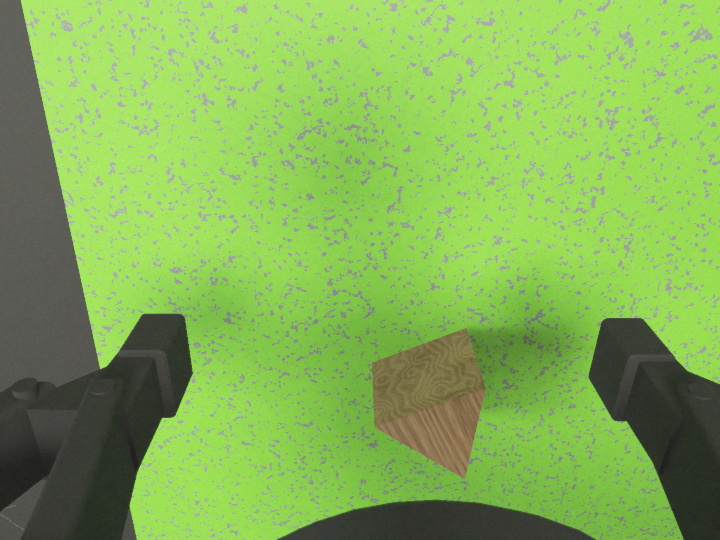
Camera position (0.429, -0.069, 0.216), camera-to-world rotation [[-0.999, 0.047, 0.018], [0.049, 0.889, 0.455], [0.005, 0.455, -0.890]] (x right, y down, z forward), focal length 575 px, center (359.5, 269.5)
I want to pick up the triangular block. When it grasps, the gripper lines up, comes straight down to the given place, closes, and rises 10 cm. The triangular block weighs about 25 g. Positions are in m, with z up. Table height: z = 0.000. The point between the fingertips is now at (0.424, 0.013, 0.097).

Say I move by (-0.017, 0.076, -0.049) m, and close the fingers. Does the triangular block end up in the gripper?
No.

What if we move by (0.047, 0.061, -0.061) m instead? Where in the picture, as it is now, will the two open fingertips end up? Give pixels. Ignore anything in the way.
(139, 390) and (396, 392)

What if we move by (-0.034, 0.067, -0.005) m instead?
(342, 512) and (668, 514)

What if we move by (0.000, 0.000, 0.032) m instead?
(147, 438) and (653, 442)

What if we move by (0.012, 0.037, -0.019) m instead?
(189, 411) and (516, 413)
